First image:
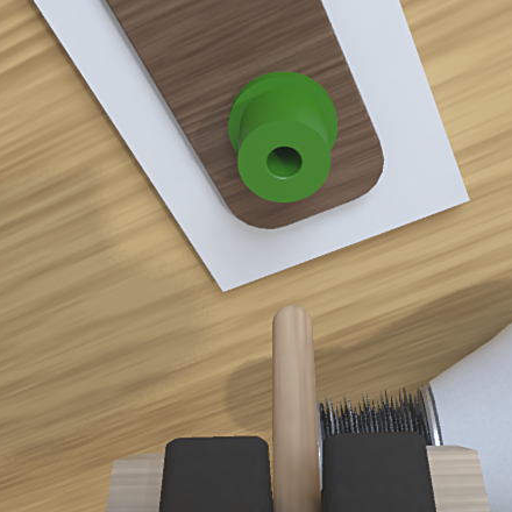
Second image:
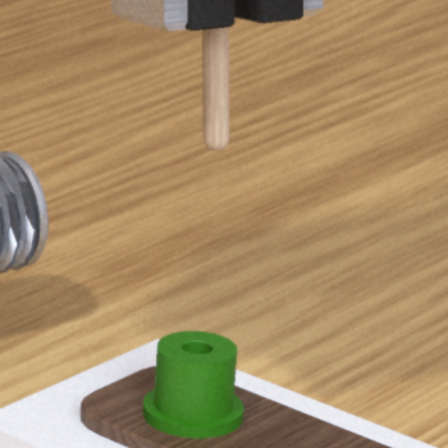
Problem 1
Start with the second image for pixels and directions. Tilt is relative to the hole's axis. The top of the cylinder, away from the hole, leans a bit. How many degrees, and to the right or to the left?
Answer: 4° to the left
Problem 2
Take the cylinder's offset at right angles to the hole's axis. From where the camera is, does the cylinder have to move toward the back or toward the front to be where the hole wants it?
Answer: back
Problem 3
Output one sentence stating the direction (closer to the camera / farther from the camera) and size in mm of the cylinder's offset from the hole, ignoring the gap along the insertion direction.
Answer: The cylinder is 2.5 mm closer to the camera.
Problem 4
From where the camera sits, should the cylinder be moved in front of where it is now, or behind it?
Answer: behind
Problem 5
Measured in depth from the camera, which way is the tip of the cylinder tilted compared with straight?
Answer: Toward the camera
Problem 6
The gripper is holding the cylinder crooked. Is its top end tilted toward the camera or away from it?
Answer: away
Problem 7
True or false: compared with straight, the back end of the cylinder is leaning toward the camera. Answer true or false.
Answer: false
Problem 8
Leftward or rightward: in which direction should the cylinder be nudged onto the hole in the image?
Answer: Leftward
